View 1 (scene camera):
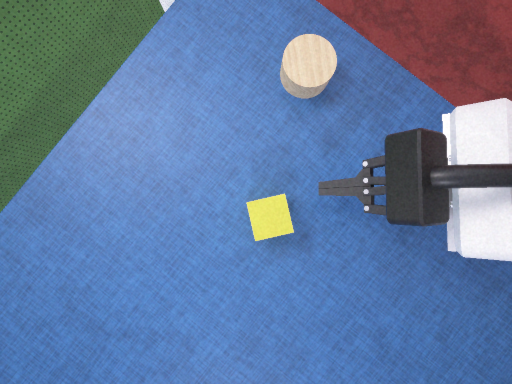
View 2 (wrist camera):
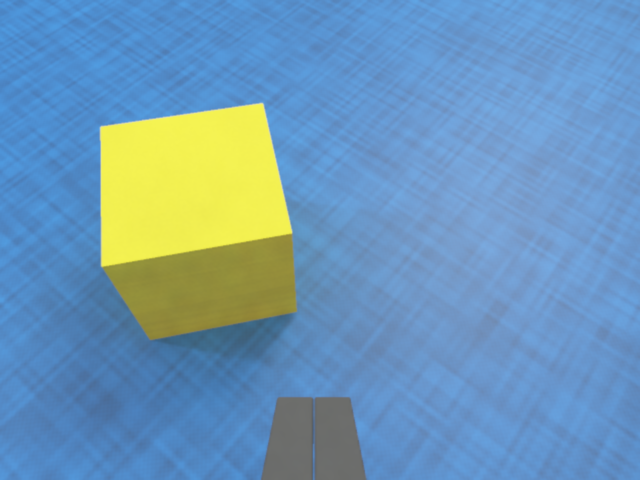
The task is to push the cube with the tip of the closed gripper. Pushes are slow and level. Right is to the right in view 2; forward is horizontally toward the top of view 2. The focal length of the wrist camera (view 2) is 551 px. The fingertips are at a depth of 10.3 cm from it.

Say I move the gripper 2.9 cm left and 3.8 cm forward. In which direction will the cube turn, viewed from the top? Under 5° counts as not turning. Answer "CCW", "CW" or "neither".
CW

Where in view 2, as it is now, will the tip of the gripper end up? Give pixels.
(183, 243)

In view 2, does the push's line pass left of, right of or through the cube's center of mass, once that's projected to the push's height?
Left of it

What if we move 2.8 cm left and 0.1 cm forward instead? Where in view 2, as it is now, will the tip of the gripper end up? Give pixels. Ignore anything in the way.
(164, 410)
